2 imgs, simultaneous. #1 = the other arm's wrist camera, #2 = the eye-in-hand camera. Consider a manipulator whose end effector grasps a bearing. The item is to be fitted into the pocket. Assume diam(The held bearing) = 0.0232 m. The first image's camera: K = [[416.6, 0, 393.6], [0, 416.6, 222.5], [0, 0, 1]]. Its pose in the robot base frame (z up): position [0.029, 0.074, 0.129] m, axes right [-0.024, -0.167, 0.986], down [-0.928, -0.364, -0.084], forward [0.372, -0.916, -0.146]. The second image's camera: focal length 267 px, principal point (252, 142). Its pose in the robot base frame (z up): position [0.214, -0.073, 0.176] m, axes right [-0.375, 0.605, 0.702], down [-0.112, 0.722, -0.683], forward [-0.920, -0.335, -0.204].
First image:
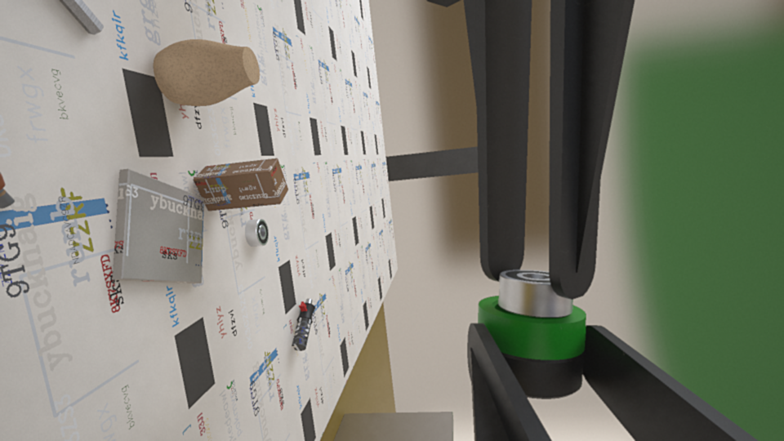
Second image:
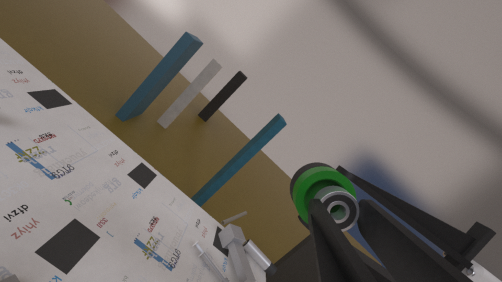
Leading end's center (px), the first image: (534, 306)
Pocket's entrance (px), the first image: (530, 307)
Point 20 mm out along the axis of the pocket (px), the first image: (533, 249)
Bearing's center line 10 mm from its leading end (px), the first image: (536, 276)
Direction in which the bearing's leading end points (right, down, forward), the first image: [-0.02, 1.00, 0.08]
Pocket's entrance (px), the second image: (325, 200)
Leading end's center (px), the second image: (332, 205)
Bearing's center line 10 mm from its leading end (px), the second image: (338, 212)
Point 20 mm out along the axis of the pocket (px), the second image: (337, 214)
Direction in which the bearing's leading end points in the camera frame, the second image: [-0.01, -0.13, 0.99]
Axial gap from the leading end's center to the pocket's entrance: 1.6 mm
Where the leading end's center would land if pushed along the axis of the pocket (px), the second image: (331, 204)
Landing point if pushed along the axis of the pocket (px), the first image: (534, 311)

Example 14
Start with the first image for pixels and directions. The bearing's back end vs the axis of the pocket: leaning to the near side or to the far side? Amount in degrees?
0 degrees

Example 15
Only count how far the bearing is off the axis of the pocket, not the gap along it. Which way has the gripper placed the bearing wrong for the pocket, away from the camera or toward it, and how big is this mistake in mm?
Toward the camera, 3.9 mm.
